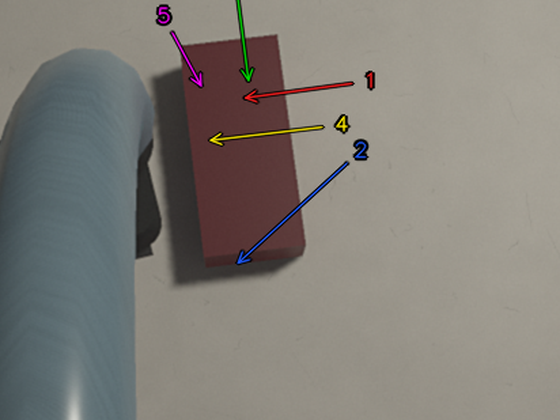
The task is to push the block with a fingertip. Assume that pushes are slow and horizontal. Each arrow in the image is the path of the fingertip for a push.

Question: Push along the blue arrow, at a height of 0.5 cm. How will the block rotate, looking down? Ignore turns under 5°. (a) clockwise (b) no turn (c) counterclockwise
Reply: a
